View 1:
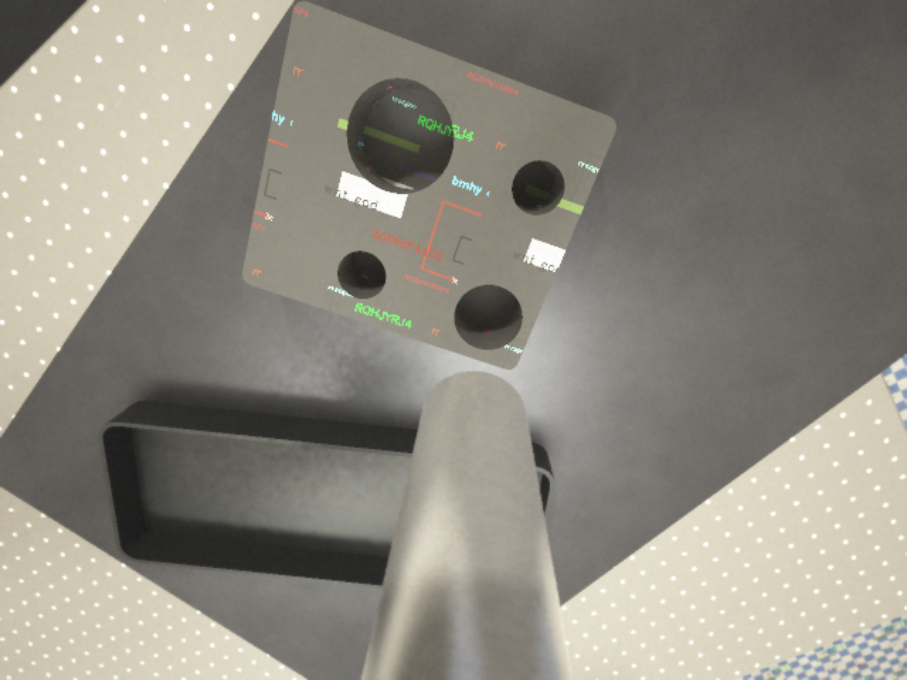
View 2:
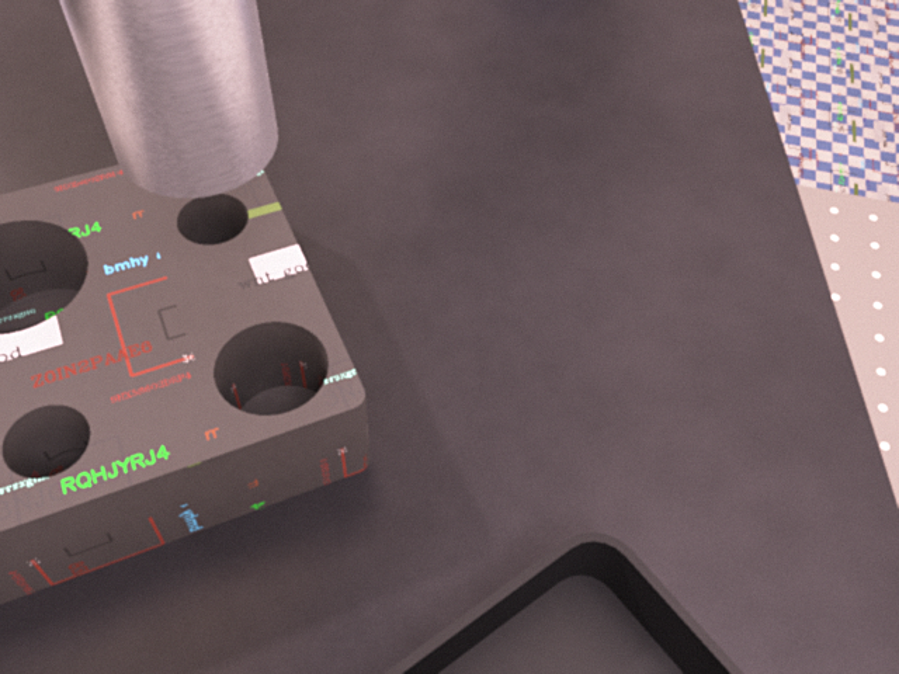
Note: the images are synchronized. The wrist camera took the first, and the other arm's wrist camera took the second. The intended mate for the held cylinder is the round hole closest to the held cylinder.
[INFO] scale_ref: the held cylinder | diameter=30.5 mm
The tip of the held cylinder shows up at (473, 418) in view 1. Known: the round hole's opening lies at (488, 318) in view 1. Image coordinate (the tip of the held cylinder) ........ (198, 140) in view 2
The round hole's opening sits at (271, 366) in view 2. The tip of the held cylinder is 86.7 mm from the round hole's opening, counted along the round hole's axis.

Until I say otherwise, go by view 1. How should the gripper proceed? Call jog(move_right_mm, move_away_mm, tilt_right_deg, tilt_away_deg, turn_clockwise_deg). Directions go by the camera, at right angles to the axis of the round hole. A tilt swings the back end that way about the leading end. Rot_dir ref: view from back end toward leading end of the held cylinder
jog(6.7, -2.7, 1, 0, 0)
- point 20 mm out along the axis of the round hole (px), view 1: (489, 332)
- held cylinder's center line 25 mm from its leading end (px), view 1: (472, 468)
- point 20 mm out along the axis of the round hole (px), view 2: (261, 322)
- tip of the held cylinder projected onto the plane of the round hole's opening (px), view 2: (258, 387)
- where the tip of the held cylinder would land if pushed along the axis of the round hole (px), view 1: (473, 324)
